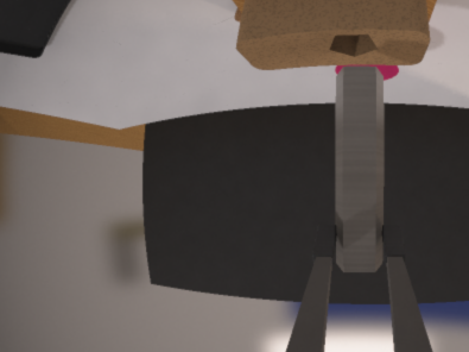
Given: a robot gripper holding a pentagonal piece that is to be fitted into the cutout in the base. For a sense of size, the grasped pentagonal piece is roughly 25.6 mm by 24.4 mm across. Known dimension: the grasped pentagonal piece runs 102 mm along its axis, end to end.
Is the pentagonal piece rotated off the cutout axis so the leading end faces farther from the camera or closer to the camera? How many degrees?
3° closer
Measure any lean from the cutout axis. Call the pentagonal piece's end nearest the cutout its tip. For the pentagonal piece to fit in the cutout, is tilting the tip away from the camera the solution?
Yes
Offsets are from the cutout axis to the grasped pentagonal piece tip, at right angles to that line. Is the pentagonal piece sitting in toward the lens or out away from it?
in
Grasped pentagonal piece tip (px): [359, 73]
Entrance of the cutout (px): [353, 45]
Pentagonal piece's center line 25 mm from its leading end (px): [359, 118]
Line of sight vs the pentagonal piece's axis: 70°
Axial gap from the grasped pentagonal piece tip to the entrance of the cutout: 21 mm
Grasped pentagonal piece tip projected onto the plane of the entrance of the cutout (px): [360, 40]
